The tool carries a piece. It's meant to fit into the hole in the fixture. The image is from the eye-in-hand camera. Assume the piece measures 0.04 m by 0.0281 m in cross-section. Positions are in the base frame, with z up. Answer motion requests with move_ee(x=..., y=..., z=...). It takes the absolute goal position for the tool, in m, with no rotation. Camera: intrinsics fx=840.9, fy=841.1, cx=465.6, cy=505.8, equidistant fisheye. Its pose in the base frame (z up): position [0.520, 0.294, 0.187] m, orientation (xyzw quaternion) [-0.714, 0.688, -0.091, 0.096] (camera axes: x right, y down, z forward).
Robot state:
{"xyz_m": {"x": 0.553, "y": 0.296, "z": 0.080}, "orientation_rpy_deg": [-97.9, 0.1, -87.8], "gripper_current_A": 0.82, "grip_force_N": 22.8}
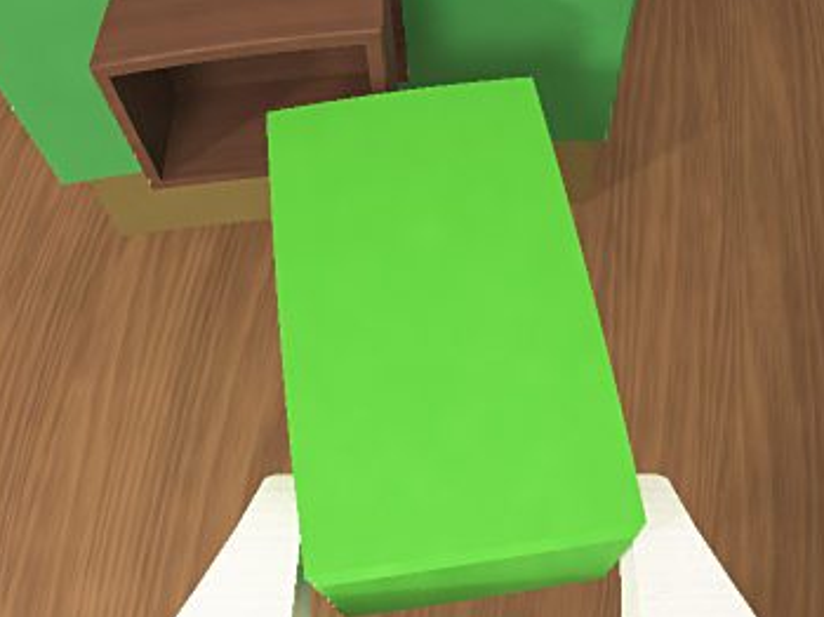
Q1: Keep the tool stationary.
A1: move_ee(x=0.553, y=0.296, z=0.080)

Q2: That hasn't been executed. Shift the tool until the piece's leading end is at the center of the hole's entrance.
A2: move_ee(x=0.555, y=0.321, z=0.085)
